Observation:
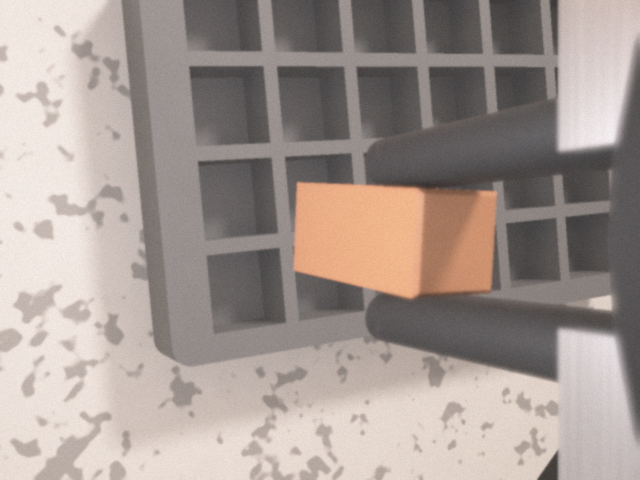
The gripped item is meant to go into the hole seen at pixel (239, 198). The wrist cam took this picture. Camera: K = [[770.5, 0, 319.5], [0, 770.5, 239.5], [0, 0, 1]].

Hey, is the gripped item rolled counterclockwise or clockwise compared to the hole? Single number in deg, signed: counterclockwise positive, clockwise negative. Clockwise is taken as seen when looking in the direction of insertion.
-5
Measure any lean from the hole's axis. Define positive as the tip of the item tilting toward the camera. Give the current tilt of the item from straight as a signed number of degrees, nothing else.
7
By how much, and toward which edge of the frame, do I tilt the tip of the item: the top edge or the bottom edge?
6° toward the bottom edge
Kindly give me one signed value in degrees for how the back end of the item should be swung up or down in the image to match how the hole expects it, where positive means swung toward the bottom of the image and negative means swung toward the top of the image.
-6°
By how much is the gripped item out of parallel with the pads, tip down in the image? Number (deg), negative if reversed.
-5
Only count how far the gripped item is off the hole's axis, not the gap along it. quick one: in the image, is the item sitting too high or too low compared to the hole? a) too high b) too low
b
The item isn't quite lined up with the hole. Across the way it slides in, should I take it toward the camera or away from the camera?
away
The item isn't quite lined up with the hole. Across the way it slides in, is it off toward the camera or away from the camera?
toward
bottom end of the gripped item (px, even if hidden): (329, 226)
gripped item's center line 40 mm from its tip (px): (446, 242)
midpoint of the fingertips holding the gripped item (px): (408, 239)
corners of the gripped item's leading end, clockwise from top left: (298, 186), (362, 189), (359, 263), (295, 265)
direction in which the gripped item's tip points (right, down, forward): [-0.54, -0.09, 0.84]
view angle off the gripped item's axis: 34°
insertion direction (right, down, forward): [-0.43, 0.00, 0.90]
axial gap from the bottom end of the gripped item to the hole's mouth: 89.7 mm
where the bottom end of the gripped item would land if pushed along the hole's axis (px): (211, 230)
